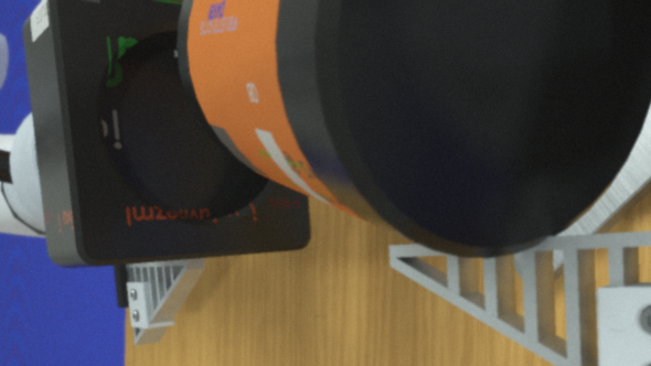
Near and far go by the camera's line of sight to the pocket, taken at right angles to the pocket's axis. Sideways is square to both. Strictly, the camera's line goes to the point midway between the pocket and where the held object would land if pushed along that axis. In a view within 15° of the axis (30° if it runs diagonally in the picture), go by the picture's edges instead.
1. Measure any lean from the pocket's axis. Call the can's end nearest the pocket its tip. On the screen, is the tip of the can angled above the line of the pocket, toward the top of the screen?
Yes

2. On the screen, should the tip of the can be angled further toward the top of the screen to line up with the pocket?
No

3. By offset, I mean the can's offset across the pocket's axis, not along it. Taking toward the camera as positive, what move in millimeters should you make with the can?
-6.8 mm

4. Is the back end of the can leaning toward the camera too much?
Yes

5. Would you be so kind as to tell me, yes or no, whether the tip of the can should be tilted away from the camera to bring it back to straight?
No

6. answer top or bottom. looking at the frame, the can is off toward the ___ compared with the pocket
top
